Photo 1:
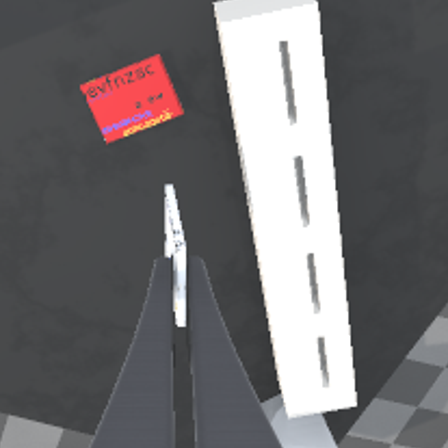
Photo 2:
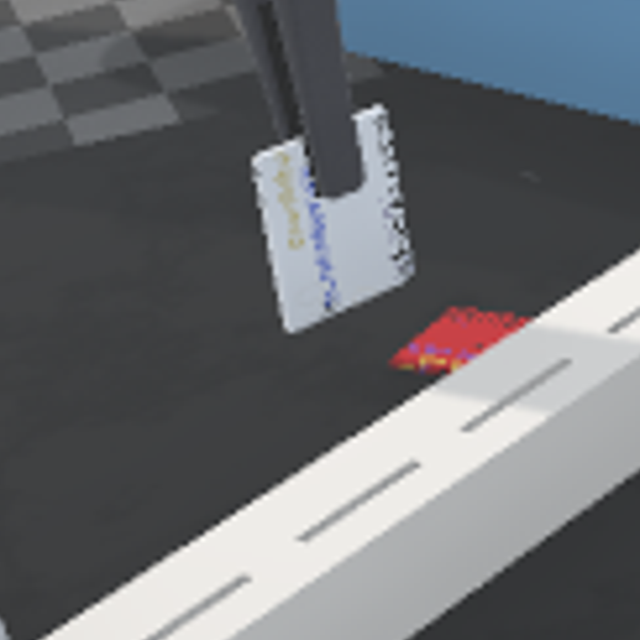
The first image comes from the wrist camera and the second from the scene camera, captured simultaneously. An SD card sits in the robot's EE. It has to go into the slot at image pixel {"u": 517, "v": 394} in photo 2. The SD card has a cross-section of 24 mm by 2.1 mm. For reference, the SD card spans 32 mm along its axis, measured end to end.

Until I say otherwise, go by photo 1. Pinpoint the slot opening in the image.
(302, 192)
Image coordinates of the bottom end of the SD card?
(169, 221)
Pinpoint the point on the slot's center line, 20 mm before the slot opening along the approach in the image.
(317, 230)
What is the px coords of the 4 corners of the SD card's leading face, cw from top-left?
(165, 185), (172, 184), (173, 256), (165, 257)
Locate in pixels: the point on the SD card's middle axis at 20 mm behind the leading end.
(176, 262)
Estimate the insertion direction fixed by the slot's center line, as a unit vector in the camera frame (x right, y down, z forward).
[-0.06, -0.52, 0.85]
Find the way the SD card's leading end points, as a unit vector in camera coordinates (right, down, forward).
[-0.11, -0.50, 0.86]
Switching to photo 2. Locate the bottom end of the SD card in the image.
(350, 303)
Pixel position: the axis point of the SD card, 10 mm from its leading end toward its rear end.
(341, 251)
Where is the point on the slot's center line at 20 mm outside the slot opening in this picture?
(495, 284)
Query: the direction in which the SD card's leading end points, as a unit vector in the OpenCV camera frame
[0.07, 0.90, 0.44]
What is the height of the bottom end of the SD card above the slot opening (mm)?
6.1 mm
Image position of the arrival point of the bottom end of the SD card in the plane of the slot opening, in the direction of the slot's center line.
(357, 335)
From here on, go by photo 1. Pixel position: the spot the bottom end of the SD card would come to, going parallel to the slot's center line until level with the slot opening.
(168, 210)
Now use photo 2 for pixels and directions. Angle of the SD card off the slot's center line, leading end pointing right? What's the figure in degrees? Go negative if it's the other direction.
-2
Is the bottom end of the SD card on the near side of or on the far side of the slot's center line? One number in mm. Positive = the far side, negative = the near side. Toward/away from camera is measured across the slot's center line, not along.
32.1
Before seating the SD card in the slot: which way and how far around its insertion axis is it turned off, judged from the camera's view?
clockwise 11°
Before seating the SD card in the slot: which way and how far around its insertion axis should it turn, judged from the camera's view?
counterclockwise 11°
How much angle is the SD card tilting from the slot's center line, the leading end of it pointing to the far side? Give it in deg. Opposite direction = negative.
2
